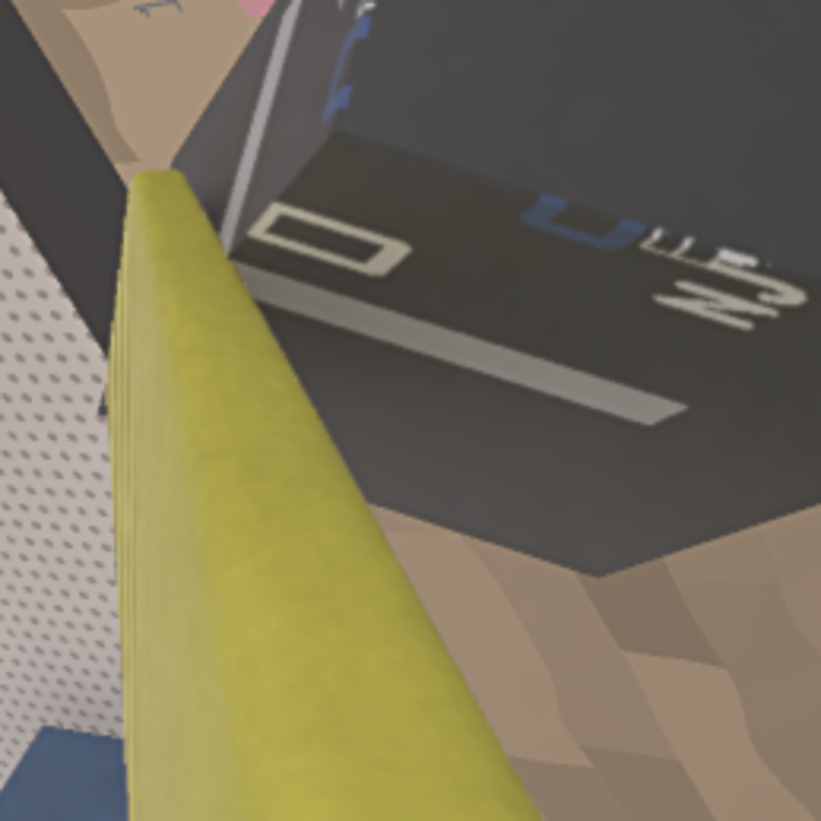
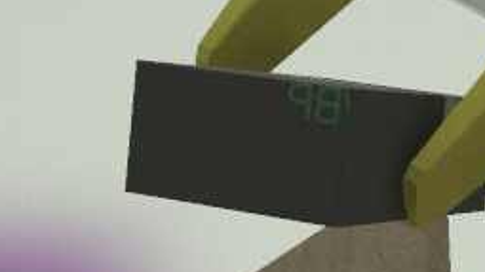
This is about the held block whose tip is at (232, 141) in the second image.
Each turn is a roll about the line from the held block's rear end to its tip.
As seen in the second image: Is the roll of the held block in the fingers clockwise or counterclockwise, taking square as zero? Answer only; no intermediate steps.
counterclockwise
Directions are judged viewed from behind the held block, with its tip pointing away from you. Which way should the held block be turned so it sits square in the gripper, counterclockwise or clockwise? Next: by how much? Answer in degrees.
counterclockwise, 19.3°
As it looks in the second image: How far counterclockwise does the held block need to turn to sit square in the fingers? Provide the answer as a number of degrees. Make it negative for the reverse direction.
-19.3
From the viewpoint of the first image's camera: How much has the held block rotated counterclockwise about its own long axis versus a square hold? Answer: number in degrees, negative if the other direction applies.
-19.3
